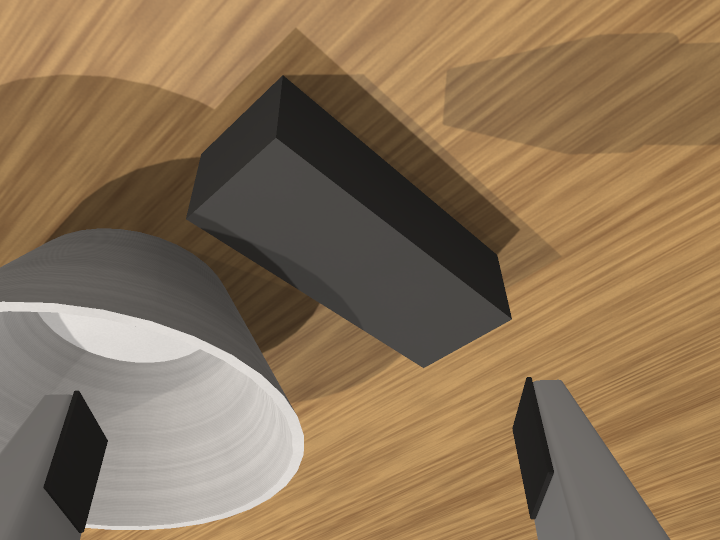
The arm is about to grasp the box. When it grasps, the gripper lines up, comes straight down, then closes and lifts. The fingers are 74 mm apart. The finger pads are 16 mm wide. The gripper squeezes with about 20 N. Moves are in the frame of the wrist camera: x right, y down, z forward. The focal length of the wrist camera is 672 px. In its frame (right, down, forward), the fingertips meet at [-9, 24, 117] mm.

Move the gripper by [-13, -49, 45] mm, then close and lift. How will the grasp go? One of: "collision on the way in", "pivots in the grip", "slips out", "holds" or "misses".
misses

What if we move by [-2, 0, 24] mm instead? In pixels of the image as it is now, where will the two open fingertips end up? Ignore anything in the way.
[128, 391] and [479, 380]
